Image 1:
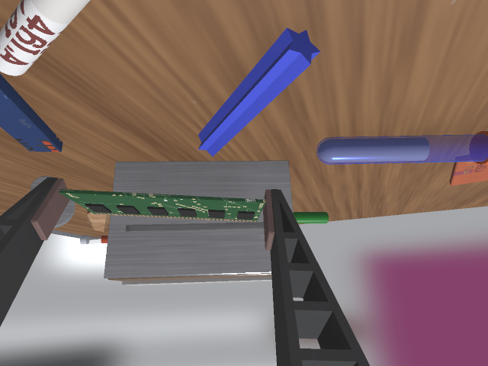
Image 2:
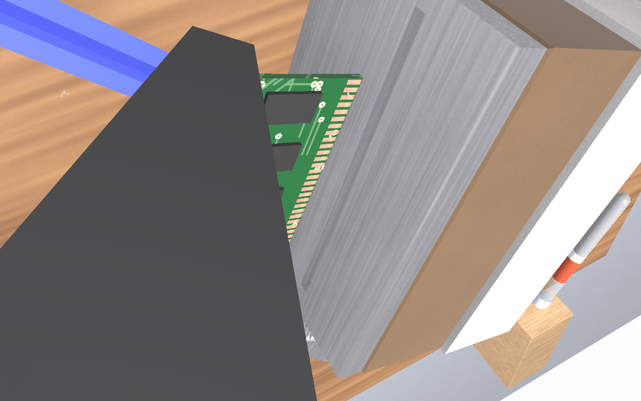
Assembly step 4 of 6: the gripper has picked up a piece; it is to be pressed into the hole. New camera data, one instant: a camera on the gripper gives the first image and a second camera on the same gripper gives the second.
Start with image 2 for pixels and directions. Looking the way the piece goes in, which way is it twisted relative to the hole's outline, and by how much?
Clockwise, 4°
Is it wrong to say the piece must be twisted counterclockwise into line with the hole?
No
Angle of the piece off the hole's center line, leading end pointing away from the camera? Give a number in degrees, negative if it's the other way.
0
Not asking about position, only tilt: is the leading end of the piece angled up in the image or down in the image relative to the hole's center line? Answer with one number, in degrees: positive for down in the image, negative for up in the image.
0
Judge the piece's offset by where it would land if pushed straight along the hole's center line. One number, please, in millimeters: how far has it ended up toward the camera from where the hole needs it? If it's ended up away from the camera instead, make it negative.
-13.5 mm
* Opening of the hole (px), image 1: [206, 226]
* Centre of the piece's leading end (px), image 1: [176, 216]
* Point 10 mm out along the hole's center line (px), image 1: [205, 222]
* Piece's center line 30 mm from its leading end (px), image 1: [167, 201]
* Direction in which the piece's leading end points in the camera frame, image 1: [-0.06, 0.32, 0.94]
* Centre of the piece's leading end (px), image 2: [302, 211]
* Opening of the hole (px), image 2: [352, 173]
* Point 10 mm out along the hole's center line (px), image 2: [318, 177]
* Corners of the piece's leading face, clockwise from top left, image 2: [356, 81], [360, 85], [262, 305], [260, 301]
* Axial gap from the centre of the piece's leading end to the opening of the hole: 7.7 mm
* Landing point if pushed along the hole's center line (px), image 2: [326, 208]
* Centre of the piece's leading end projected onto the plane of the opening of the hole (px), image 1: [178, 219]
